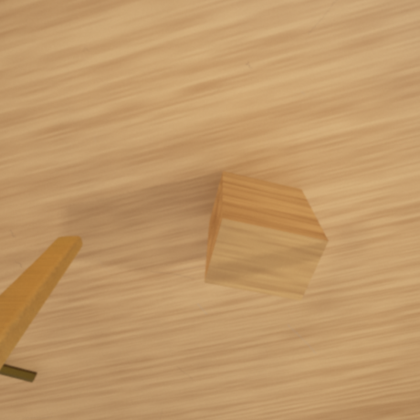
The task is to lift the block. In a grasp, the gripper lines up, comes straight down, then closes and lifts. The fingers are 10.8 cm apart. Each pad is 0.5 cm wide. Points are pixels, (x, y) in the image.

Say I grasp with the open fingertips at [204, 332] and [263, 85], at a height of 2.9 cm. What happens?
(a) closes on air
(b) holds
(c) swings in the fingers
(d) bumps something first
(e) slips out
b
